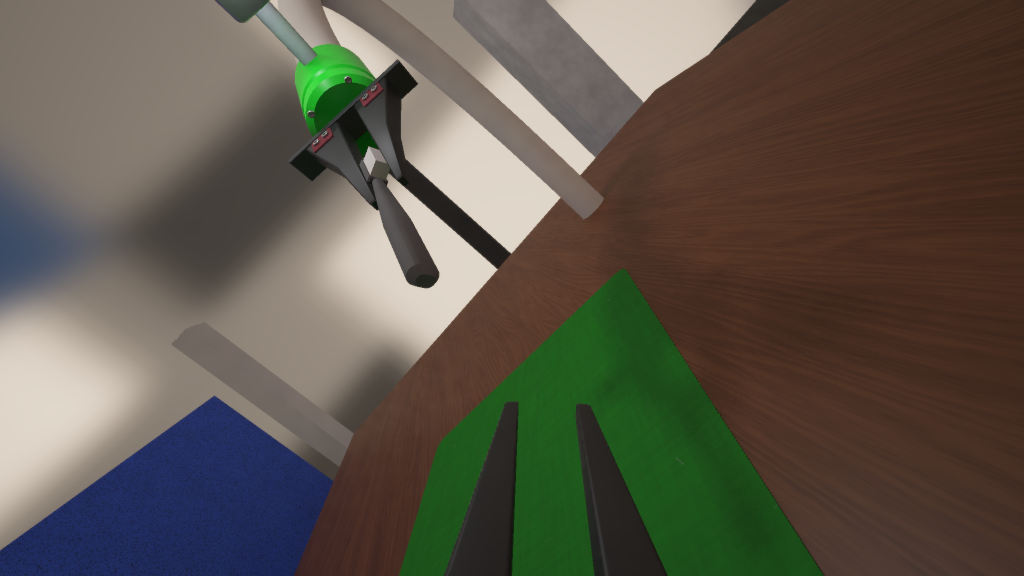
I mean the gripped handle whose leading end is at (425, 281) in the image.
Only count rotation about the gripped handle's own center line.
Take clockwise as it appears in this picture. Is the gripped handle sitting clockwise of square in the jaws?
No
